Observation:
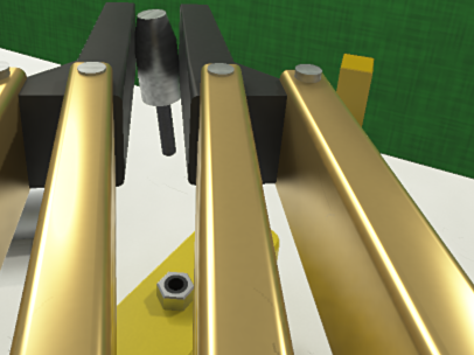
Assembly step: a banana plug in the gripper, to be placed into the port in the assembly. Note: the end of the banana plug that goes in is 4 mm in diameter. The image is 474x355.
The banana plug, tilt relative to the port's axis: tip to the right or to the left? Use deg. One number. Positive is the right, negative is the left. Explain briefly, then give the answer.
Tip at (169, 153)
30 mm back along its center line: (156, 54)
If it were straight, that would be at (171, 53)
The difference has a component of 14.7 px to the left
At about 4.0 px/mm, that's 14.7 / 4.0 = 3.7 mm
Its tail end leans asin(3.7 / 30) = 7° that way, so its tip points to the right
So: 7

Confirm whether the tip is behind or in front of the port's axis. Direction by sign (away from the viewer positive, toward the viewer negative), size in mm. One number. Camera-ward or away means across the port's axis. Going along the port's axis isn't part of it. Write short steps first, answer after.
Tip at (169, 153), port at (175, 284)
Gap along the axis ≈ 32.2 mm
Pushed straight in, it lands at (167, 243)
Its miss has a component of 41.2 px away from the viewer
Scale that way ≈ 2.59 px/mm
Offset = 41.2 / 2.59 = 15.9 mm
So: 15.9
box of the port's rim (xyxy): [167, 277, 184, 290]
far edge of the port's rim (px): (176, 277)
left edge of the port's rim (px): (167, 284)
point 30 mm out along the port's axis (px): (178, 196)
